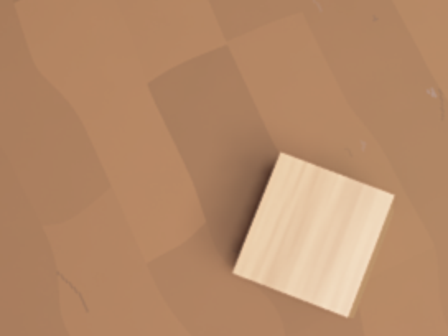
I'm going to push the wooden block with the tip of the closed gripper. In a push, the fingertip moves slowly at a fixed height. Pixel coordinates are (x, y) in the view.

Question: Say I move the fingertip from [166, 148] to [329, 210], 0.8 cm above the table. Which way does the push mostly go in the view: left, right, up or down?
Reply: right

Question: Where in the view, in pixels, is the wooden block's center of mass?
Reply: [319, 241]

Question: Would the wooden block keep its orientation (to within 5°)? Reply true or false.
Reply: false
